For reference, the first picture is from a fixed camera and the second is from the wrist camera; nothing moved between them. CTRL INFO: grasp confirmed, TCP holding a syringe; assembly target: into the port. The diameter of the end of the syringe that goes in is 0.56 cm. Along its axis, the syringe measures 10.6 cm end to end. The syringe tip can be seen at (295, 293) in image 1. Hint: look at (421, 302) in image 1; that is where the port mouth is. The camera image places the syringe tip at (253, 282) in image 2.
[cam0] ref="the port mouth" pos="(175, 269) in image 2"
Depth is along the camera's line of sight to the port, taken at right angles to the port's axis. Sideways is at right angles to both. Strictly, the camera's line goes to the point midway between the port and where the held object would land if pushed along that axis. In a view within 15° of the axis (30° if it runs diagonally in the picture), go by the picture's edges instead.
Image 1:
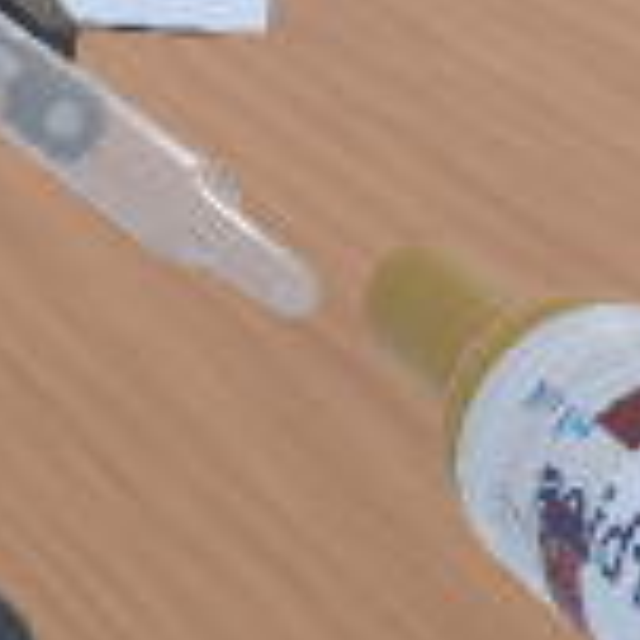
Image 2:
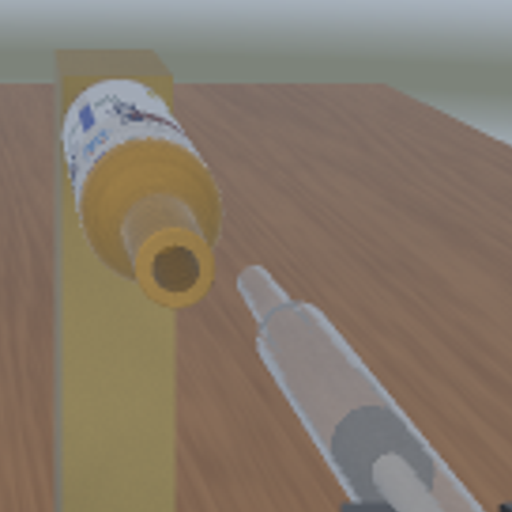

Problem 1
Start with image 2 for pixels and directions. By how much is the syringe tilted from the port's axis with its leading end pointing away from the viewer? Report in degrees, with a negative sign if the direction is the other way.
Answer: -2.0

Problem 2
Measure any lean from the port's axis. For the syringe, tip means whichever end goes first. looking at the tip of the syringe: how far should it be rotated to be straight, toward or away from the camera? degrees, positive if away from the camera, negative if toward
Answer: +2.0°

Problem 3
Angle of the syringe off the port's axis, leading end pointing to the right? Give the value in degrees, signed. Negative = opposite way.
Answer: -2.0

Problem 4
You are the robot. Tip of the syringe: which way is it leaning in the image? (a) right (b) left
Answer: b

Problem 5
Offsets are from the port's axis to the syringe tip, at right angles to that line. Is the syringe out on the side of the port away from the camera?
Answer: Yes

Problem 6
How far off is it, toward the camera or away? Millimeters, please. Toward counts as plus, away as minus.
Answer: -5.3 mm
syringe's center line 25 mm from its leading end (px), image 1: (181, 207)
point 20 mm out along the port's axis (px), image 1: (334, 230)
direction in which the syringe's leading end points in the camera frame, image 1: [0.36, 0.26, -0.90]
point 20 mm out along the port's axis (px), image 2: (194, 314)
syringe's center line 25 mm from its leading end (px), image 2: (299, 346)
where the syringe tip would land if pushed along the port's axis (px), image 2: (249, 275)
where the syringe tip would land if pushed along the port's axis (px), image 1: (308, 304)
